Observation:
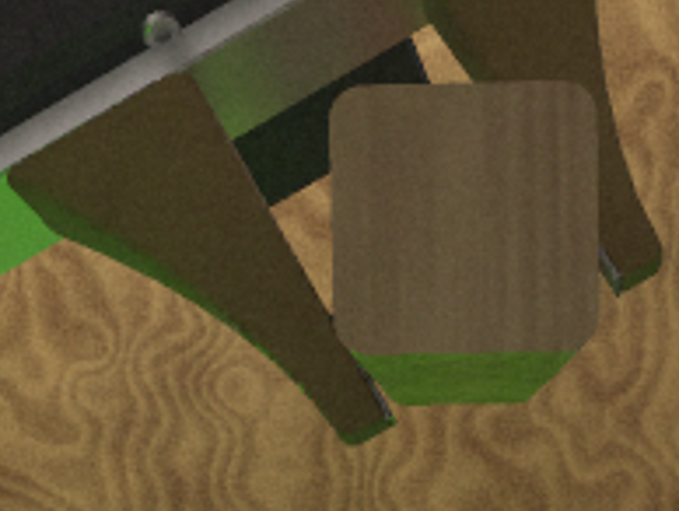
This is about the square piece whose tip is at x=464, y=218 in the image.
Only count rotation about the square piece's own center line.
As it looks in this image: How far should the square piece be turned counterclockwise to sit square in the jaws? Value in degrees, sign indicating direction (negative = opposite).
+29

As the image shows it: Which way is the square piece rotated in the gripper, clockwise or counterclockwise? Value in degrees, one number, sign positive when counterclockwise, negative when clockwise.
-29

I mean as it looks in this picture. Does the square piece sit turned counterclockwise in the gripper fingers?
no

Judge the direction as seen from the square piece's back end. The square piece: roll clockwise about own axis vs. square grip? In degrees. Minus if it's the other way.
-29
